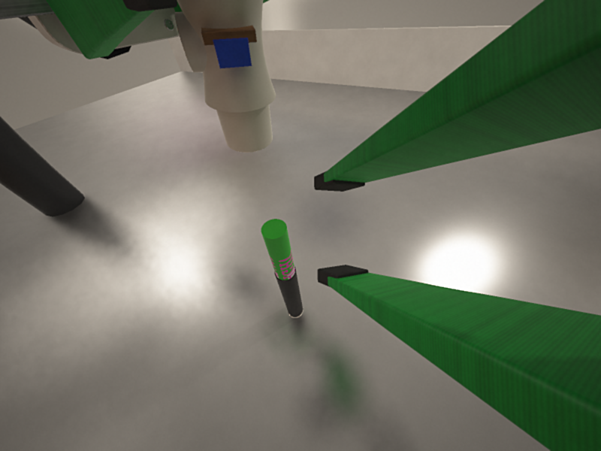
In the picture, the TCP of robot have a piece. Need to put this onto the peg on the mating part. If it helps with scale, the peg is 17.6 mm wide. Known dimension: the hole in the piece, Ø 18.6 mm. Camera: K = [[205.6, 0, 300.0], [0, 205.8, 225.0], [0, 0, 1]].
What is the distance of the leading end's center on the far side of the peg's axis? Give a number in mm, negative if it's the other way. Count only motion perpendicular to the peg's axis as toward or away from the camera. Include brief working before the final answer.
Leading end at [249, 139], peg at [273, 228]
Gap along the axis ≈ 56.9 mm
Pushed straight on, it lands at [270, 216]
Its miss has a component of 12.2 px to the far side
Scale that way ≈ 1.06 px/mm
Offset = 12.2 / 1.06 = 11.5 mm
Final answer: 11.5
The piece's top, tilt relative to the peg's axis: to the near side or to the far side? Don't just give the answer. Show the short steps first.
If it were straight, the piece would be seen about 65° from end-on
It's seen about 60° from end-on
Its top leans 65 - 60 = 5° to the near side, so its leading end points to the far side
Final answer: Near side
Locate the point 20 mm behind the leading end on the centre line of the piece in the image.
[240, 95]
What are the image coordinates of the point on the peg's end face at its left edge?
[261, 231]
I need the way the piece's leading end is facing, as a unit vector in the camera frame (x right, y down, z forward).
[-0.01, 0.60, 0.80]
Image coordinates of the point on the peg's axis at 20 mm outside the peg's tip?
[268, 207]
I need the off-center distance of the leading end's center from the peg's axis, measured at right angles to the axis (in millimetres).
11.6 mm
